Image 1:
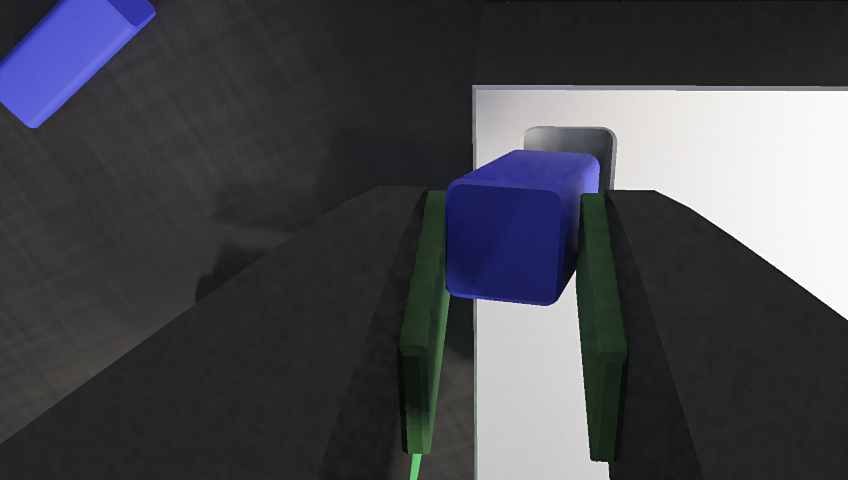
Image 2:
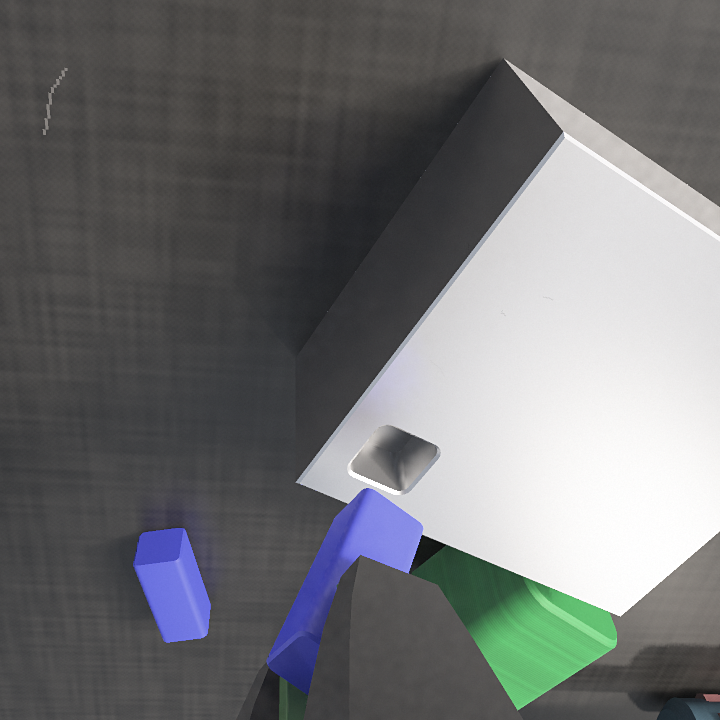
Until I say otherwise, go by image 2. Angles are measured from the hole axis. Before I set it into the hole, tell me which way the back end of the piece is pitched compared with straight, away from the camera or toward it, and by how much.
Toward the camera by 3°
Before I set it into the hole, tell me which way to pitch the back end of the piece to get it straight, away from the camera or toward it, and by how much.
Away from the camera by 3°
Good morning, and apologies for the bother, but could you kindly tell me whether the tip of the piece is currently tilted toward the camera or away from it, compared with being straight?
Away
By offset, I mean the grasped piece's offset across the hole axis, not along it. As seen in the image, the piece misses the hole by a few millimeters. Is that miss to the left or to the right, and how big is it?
To the left, 3.4 mm
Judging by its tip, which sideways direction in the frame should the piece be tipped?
Left
